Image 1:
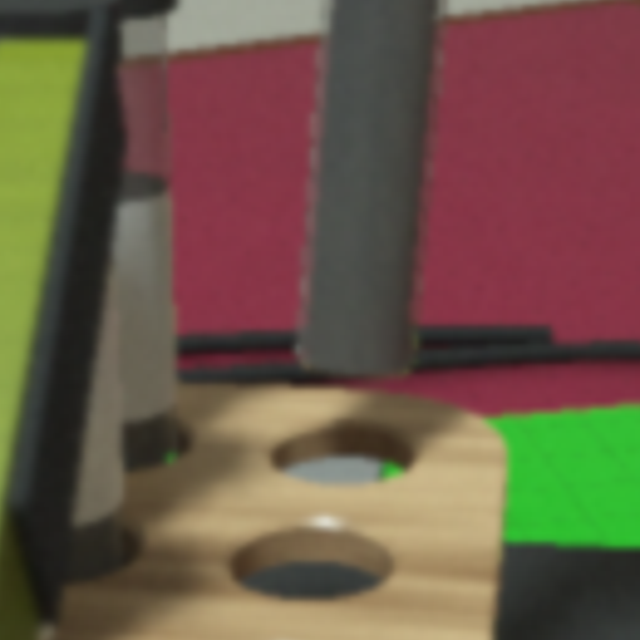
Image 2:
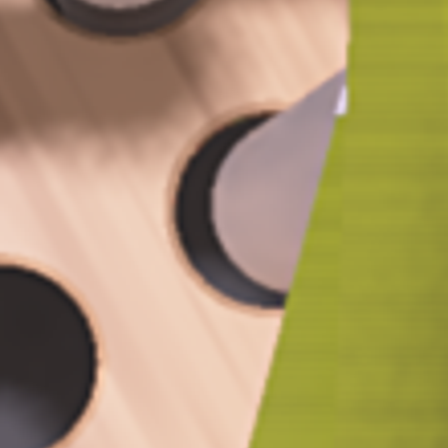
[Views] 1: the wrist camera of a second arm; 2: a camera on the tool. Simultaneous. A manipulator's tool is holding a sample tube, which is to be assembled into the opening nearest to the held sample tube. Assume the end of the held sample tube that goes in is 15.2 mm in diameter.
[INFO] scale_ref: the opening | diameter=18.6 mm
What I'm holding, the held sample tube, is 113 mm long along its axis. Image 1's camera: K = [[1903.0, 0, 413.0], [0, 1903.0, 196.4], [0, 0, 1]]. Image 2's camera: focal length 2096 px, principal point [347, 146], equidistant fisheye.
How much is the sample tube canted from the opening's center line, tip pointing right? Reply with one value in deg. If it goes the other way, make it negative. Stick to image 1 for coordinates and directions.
-4
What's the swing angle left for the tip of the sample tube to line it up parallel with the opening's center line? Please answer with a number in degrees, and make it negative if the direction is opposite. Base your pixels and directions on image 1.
-4
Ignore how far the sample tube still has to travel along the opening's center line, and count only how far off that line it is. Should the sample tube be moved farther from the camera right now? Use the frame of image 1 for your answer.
No
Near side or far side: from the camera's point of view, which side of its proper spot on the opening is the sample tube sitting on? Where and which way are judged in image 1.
Far side
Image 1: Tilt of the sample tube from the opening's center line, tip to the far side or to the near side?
Near side
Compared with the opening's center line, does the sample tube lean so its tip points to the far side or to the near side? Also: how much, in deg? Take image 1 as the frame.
Near side, 6°
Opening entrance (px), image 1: [343, 450]
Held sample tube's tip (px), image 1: [355, 364]
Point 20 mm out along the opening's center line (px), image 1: [343, 302]
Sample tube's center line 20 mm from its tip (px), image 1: [368, 209]
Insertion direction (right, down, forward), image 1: [-0.01, 0.96, 0.28]
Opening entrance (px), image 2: [273, 208]
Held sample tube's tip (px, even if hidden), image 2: [297, 206]
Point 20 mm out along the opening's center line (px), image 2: [282, 190]
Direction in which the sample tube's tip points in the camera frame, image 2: [-0.20, 0.10, 0.98]
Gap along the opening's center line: 11.3 mm
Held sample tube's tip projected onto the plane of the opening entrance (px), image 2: [291, 216]
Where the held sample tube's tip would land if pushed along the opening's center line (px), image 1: [355, 447]
